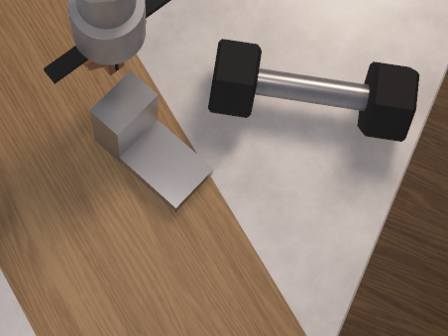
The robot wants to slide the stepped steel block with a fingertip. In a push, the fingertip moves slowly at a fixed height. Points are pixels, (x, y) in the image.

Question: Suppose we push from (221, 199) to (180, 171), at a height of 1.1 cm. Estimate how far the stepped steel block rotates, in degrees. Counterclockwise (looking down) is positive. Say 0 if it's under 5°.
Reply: 0
